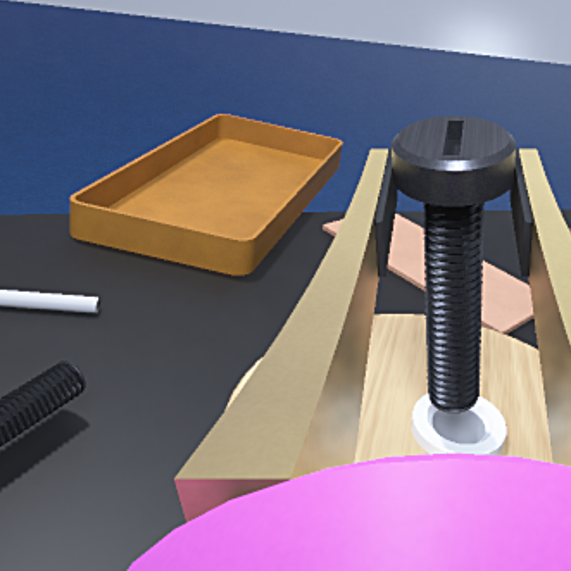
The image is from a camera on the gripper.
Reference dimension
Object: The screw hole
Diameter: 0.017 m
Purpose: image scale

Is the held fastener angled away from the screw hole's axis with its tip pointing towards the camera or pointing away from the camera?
Away
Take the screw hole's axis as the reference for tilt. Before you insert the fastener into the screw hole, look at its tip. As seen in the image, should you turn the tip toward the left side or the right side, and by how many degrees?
The left side, 10 degrees
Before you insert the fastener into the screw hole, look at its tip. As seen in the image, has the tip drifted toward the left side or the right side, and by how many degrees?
The right side, 10 degrees
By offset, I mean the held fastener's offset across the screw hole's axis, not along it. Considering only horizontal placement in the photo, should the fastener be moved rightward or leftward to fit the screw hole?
It should be moved rightward.
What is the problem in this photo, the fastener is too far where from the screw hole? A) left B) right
A
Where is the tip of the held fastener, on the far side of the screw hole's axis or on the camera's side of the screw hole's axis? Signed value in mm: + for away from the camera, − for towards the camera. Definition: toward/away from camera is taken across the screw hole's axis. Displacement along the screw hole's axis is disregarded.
0.1
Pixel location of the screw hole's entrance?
(460, 419)
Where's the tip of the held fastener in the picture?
(453, 395)
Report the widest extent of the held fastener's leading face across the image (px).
48
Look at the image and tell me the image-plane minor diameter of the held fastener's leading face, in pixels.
35
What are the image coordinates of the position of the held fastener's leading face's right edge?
(477, 398)
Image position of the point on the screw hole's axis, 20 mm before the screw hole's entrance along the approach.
(473, 365)
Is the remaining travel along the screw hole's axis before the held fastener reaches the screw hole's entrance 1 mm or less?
No
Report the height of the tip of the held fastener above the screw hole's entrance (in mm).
8.0
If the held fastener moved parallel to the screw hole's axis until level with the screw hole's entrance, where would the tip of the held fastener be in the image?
(448, 416)
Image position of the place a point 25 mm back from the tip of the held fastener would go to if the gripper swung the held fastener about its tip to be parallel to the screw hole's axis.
(470, 325)
